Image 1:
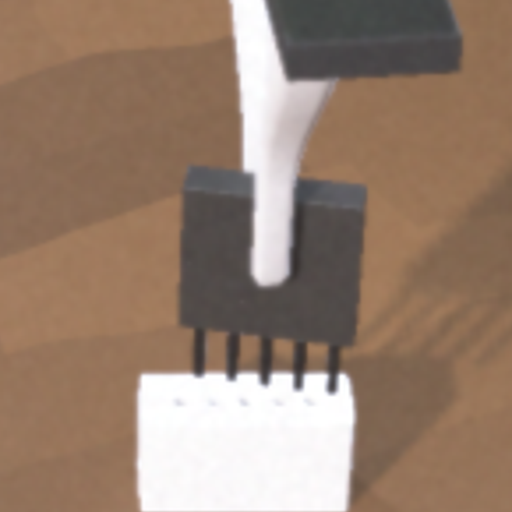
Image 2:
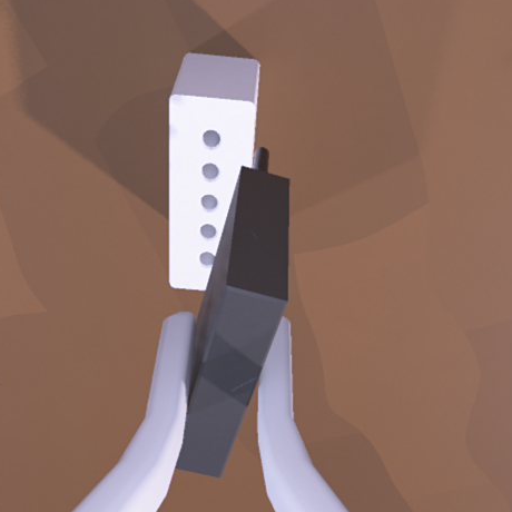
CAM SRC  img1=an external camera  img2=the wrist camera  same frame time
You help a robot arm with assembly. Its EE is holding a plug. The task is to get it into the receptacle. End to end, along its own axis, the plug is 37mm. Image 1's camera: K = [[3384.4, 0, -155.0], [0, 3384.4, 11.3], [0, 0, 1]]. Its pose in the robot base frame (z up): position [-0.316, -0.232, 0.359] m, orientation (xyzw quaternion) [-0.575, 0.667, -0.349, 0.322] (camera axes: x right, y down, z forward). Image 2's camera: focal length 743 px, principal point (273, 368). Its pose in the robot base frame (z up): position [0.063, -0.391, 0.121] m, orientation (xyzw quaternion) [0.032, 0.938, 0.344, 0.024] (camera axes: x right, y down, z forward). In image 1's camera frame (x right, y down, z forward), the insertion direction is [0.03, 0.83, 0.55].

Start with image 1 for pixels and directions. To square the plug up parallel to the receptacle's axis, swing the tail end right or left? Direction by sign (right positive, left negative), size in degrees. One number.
0
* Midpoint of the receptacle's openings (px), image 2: (208, 203)
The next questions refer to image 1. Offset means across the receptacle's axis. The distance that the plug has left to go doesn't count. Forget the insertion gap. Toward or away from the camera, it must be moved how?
Away from the camera
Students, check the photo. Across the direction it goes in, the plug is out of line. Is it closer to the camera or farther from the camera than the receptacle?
Closer
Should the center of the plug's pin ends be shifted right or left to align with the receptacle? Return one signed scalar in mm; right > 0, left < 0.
-2.7
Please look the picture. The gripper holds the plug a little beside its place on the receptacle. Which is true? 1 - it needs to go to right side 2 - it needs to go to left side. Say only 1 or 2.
2
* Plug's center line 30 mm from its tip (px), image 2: (227, 349)
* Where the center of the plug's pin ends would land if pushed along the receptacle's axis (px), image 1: (262, 422)
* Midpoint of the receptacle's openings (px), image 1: (246, 399)
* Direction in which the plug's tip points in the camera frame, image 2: [0.02, -0.65, 0.76]
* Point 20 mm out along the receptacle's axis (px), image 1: (251, 298)
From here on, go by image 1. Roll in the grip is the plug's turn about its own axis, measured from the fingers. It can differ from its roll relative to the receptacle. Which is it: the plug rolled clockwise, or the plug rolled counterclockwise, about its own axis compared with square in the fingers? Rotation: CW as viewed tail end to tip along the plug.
Clockwise
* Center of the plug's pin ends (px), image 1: (264, 383)
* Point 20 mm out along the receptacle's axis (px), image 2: (195, 275)
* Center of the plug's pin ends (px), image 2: (242, 218)
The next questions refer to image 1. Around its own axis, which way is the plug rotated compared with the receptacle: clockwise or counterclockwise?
Clockwise
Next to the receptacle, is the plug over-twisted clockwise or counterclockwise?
clockwise
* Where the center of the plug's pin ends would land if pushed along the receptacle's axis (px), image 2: (245, 193)
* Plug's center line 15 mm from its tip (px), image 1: (268, 306)
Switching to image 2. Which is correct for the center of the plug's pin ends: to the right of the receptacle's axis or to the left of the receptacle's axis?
Right
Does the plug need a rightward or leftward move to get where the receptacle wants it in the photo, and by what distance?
Leftward, 5.2 mm
